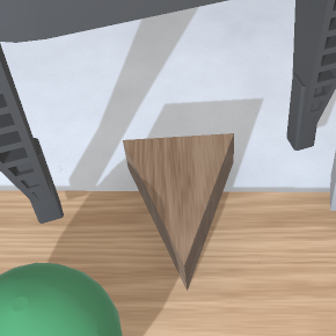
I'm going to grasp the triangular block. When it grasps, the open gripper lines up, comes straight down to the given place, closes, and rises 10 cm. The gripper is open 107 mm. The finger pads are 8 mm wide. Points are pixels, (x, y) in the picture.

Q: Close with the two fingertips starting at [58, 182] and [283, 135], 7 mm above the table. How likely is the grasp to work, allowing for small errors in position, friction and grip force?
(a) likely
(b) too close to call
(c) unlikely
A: a
